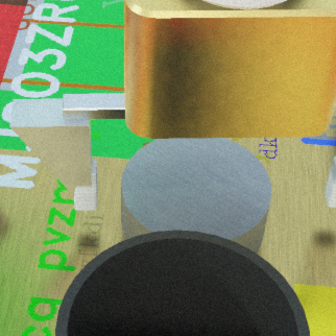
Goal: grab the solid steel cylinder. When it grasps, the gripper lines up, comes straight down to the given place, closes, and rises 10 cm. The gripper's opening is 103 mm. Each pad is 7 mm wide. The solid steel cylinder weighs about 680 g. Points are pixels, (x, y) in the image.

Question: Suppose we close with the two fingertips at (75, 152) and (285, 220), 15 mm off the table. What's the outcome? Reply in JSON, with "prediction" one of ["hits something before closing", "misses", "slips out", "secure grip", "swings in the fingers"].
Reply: {"prediction": "secure grip"}
